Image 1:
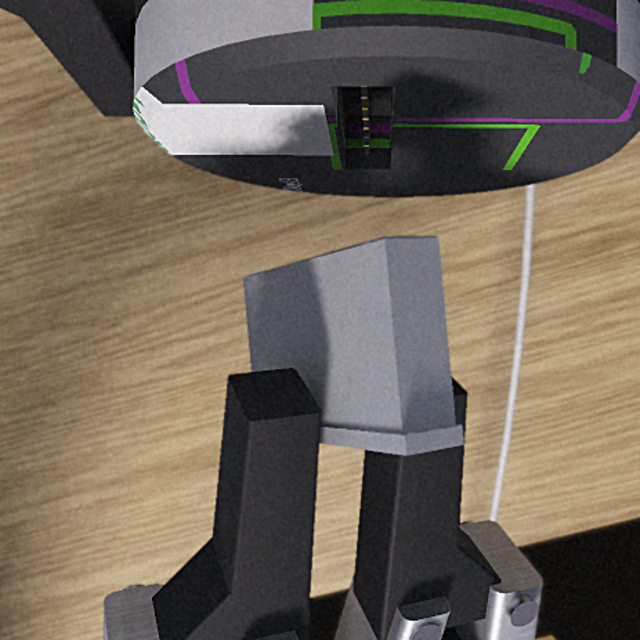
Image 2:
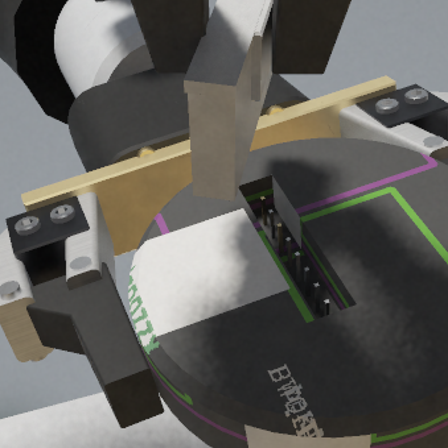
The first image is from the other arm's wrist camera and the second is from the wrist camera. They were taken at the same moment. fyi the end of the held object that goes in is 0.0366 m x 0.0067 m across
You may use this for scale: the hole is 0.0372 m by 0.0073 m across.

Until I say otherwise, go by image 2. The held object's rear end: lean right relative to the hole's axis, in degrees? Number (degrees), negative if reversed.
6
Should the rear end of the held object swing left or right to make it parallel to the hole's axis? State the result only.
Left
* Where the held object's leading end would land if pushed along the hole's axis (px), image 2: (246, 208)
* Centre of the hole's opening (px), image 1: (365, 134)
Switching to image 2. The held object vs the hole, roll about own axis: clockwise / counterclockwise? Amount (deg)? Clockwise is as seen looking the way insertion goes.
Clockwise, 32 degrees
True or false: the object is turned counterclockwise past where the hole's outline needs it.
False
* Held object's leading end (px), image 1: (326, 258)
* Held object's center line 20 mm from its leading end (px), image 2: (237, 22)
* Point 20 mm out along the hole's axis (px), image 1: (364, 280)
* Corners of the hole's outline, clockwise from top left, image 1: (330, 86), (395, 86), (390, 169), (344, 169)
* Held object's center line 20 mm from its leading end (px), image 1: (341, 423)
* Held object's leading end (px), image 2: (236, 128)
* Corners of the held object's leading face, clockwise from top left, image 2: (238, 67), (273, 71), (234, 202), (193, 196)
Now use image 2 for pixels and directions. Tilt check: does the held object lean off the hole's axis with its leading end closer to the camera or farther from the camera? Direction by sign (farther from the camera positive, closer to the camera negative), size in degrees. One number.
1
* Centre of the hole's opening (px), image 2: (292, 240)
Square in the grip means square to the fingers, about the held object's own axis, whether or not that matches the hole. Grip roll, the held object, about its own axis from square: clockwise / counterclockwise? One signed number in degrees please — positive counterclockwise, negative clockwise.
-11
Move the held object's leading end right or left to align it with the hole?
Right
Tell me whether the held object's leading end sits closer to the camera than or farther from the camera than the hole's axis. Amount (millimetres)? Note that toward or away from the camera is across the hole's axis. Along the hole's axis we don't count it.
Farther, 9.7 mm
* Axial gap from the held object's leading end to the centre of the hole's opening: 18.8 mm
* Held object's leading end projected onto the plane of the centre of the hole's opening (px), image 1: (328, 106)
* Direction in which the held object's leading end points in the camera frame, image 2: [0.00, 0.64, 0.77]
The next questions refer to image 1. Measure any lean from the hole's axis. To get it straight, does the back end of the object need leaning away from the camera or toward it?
Toward the camera
